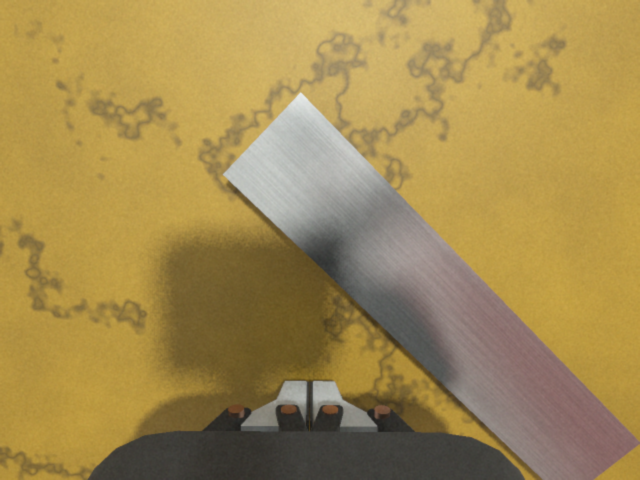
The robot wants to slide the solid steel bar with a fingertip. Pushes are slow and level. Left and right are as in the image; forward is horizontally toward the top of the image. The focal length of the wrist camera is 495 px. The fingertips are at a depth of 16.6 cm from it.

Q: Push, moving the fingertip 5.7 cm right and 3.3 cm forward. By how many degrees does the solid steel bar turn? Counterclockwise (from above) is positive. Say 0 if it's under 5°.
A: 29

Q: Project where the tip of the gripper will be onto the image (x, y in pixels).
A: (485, 316)

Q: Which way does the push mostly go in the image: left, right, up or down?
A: right

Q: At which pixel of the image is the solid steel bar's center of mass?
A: (440, 308)

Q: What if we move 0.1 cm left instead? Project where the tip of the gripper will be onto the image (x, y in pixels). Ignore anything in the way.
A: (305, 409)
